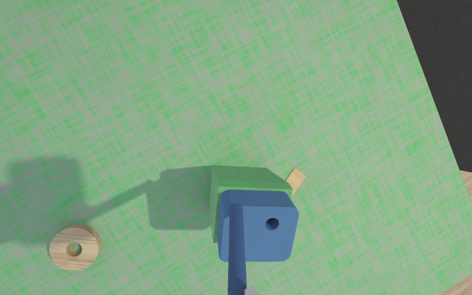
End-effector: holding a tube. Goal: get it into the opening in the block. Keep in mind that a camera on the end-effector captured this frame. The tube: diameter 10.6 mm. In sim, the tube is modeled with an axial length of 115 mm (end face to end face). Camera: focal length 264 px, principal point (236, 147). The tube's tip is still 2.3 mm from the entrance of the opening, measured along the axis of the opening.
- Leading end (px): (236, 208)
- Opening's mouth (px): (272, 224)
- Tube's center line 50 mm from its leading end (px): (236, 258)
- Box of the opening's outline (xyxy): [265, 217, 279, 230]
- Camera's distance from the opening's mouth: 23.3 cm
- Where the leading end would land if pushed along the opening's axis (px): (235, 207)
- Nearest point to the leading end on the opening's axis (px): (272, 225)
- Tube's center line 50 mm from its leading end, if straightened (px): (246, 252)

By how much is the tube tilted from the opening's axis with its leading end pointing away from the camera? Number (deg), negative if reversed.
-2.7

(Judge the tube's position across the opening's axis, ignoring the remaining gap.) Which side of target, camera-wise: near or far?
Near.

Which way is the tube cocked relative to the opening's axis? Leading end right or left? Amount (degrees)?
Right, 8.2°
